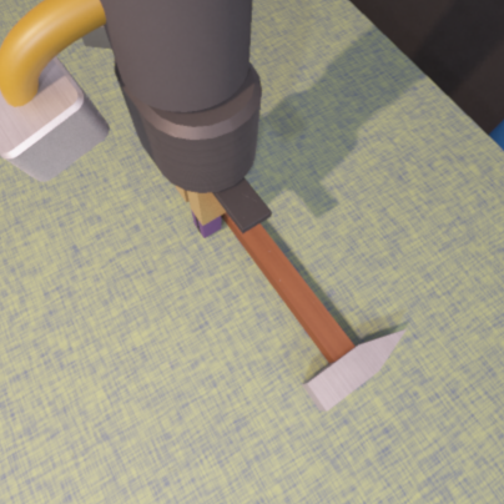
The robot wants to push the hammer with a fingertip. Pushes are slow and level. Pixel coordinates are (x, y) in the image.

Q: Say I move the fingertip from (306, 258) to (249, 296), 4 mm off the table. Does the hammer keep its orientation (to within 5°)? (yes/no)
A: no
